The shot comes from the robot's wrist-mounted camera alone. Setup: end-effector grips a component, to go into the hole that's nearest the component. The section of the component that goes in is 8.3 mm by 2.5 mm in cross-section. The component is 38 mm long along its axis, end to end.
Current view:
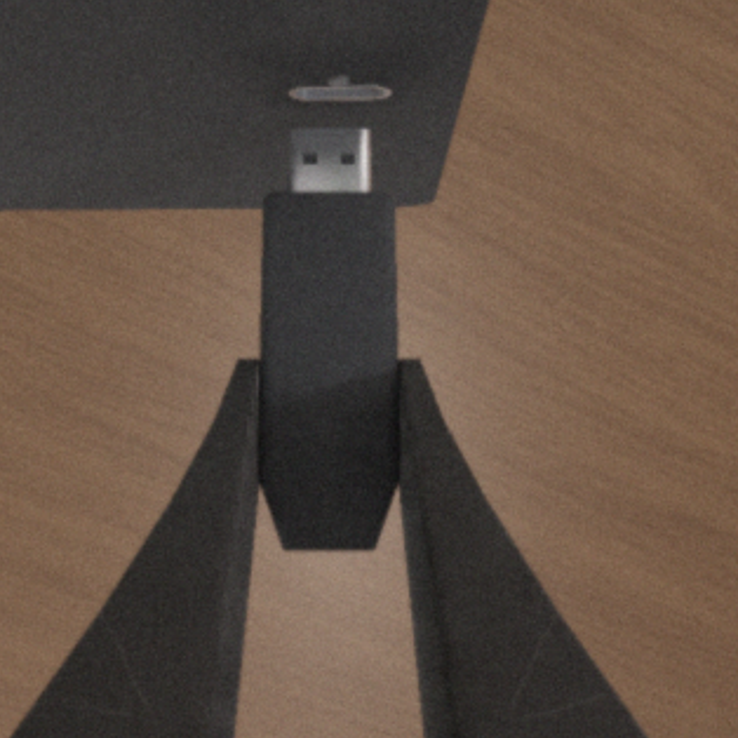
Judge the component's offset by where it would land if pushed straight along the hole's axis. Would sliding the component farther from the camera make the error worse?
Yes
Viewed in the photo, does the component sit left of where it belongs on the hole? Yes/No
Yes
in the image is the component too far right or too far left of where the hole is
too far left
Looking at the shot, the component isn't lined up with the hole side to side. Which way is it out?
Left
